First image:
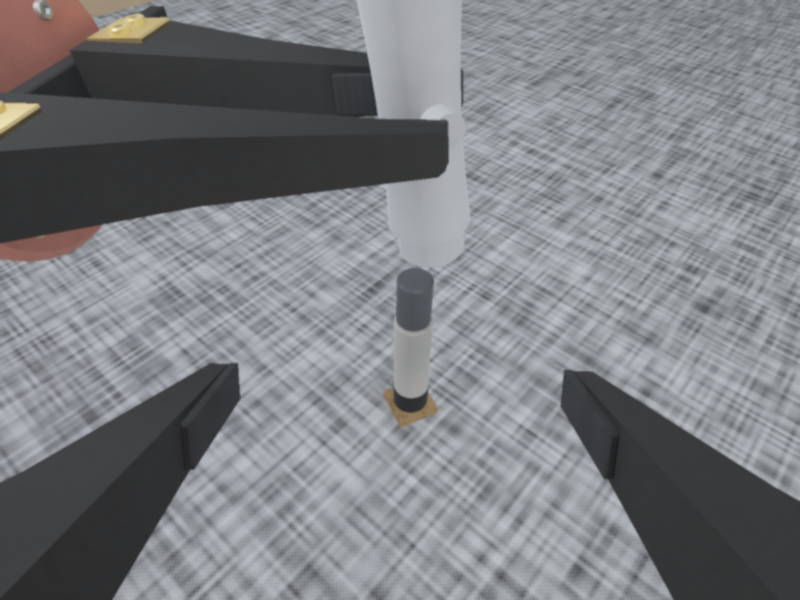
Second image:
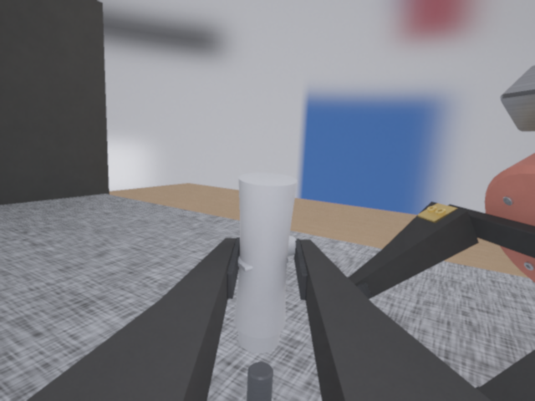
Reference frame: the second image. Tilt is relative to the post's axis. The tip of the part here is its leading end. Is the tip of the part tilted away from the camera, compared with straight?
Yes
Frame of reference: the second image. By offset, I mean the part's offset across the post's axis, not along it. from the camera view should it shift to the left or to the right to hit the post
to the right
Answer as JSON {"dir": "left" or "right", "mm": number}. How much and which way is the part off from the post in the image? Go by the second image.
{"dir": "left", "mm": 1.5}
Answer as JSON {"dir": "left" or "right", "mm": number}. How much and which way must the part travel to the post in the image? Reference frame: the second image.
{"dir": "right", "mm": 1.5}
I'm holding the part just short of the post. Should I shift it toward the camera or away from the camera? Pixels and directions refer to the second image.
I should shift it toward the camera.
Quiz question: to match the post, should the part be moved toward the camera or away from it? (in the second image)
Toward it
